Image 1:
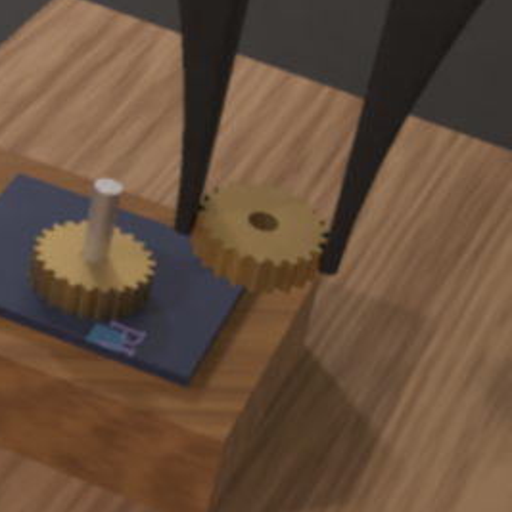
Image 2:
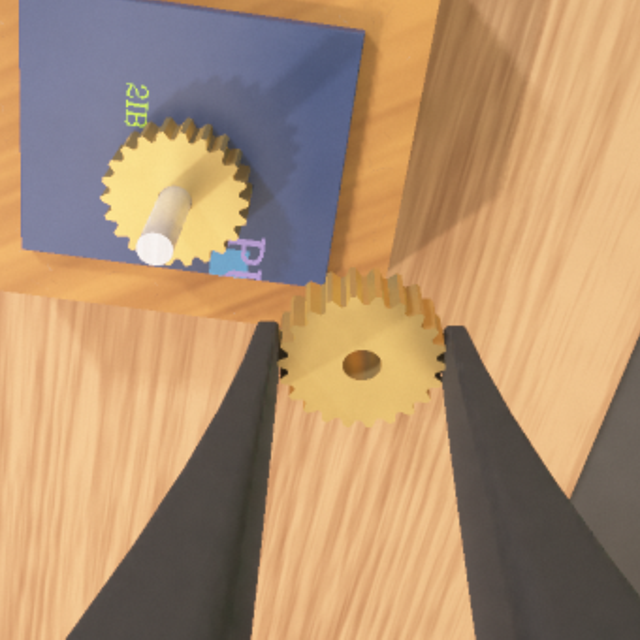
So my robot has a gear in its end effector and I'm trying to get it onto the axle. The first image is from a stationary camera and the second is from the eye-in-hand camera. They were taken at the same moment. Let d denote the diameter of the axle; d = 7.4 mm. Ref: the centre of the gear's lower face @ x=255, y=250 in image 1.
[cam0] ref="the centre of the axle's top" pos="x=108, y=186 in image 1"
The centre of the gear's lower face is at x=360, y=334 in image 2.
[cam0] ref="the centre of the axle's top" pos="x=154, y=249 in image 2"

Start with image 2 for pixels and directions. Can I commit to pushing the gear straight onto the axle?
No. Swing the gear's back end 2 degrees left and 5 degrees to the near side, pivoting on its leading end. Move the gear 44 mm left and 9 mm to the near side. Then guide it straight on.
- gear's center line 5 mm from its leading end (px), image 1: x=259, y=235
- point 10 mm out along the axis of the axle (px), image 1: x=114, y=155
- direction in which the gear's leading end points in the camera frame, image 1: [-0.08, 0.82, 0.57]
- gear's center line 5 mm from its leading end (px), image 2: x=361, y=349
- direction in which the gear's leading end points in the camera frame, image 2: [-0.01, -0.51, 0.86]
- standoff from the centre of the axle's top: 4 mm
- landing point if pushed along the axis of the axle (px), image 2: x=360, y=324
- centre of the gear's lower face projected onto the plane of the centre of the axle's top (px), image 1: x=252, y=262

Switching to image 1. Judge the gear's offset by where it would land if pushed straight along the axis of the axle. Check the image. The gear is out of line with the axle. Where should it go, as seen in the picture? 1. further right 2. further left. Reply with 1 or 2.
2
